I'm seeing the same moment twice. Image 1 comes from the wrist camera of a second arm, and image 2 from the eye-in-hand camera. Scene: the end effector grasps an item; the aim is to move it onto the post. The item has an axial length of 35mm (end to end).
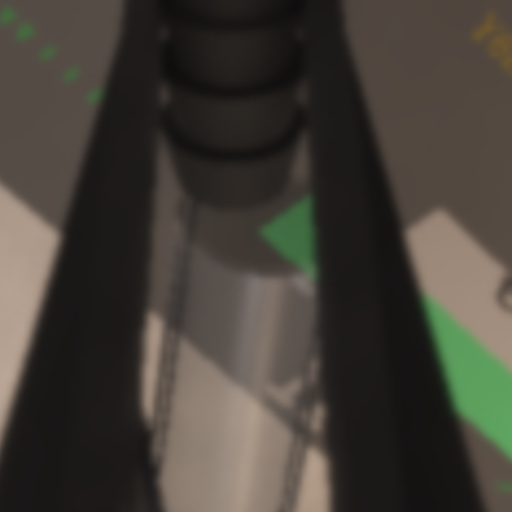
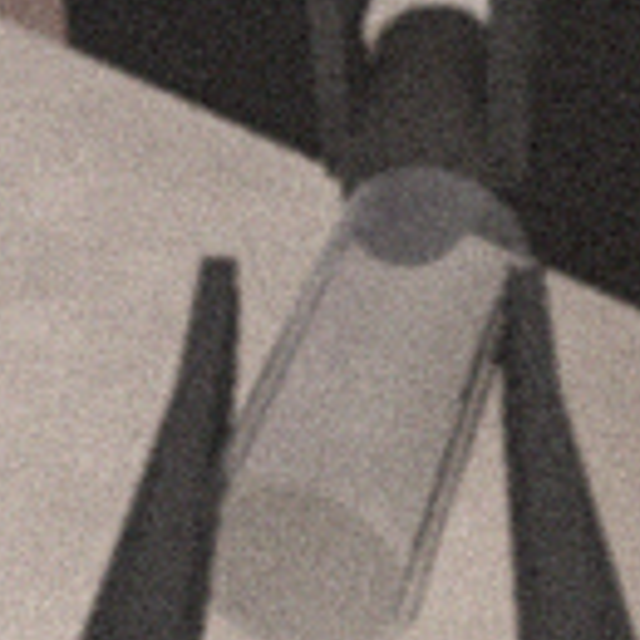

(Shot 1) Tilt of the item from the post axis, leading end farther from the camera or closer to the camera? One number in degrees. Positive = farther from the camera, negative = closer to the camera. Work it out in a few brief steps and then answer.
Leading end at [263, 217]
30 mm back along its center line: [224, 466]
If it were straight, that would be at [260, 467]
The difference has a component of 1.0 px closer to the camera
At about 8.2 px/mm, that's 1.0 / 8.2 = 0.1 mm
Its rear end leans asin(0.1 / 30) = 0° that way
So: 0

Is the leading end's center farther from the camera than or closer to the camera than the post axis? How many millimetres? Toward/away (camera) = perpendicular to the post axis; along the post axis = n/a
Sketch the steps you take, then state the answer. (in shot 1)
Shot 1: leading end at [263, 217], post at [233, 175]
Shot 2: leading end at [431, 251], post at [404, 216]
Let g be the gap along the axis, d the offset away from shot 1's camera, and s the offset to the right in shot 1
s ≈ 2.6 mm
In shot 1 it looks 3.5 mm out along the axis: 0.79 g - 0.61 d + 0.01 s = 3.5
In shot 2 it looks 2.1 mm out along the axis: 0.54 g + 0.82 d - 0.19 s = 2.1
Solving: g = 4.5 mm, d = 0.2 mm
So: Farther, 0.2 mm

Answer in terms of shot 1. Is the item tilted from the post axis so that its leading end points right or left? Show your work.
Leading end at [263, 217]
30 mm back along its center line: [224, 466]
If it were straight, that would be at [260, 467]
The difference has a component of 36.4 px left
At about 10.75 px/mm, that's 36.4 / 10.75 = 3.4 mm
Its rear end leans asin(3.4 / 30) = 7° that way, so its leading end points right
So: Right
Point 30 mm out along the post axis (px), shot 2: [347, 470]
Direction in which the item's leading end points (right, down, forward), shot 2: [0.26, -0.55, 0.79]
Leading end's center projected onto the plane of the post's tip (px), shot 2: [437, 218]
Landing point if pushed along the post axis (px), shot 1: [264, 174]

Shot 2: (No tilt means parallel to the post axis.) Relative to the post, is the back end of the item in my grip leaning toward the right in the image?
No

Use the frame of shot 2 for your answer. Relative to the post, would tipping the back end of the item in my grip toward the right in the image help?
Yes
